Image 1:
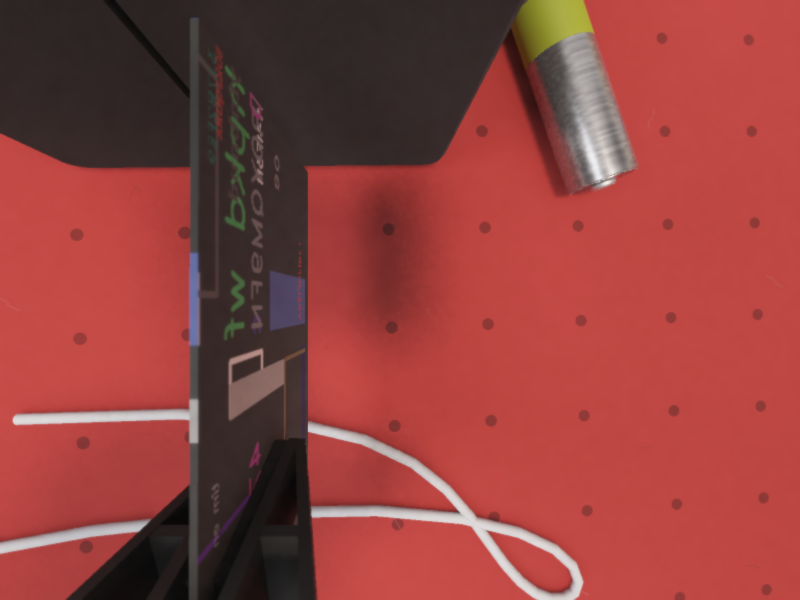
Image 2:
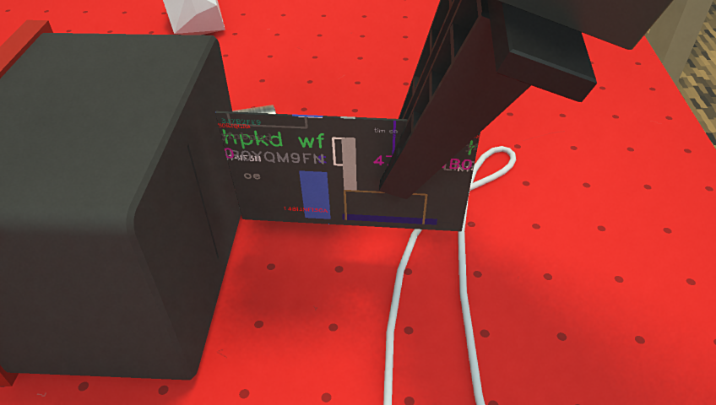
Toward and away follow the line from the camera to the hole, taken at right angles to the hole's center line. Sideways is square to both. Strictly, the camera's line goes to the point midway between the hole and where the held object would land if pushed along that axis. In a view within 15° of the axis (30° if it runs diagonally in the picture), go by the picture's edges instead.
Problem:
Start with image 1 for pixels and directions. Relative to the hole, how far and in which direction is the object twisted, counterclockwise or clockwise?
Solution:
It's twisted 5° counterclockwise.
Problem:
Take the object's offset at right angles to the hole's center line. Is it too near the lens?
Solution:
Yes
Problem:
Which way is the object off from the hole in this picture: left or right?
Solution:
right
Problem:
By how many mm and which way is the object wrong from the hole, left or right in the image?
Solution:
12.8 mm right
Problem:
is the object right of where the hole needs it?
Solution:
yes
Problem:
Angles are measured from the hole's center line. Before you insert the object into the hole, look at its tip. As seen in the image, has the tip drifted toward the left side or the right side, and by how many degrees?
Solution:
The right side, 2 degrees
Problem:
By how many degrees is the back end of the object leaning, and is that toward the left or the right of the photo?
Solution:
2°, toward the left.
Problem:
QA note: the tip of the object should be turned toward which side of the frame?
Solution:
Left
